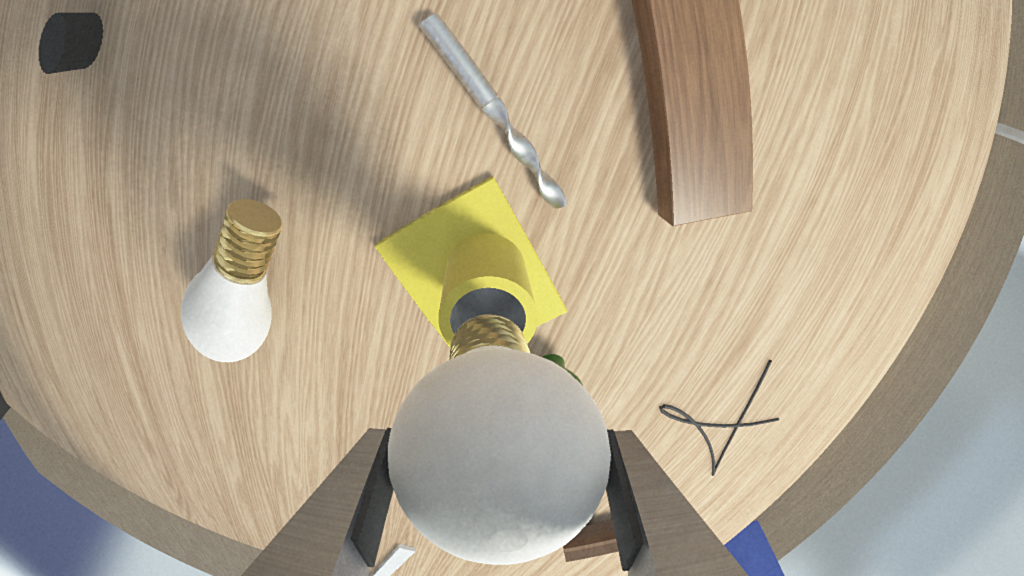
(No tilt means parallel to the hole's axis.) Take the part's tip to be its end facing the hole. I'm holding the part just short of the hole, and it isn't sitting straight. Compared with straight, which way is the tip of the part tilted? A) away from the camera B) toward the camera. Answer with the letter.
A
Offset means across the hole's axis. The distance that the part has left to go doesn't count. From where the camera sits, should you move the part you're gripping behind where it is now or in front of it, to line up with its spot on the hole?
In front
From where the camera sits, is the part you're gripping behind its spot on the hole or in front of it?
Behind
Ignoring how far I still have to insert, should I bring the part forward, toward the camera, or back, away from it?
I should bring it forward.
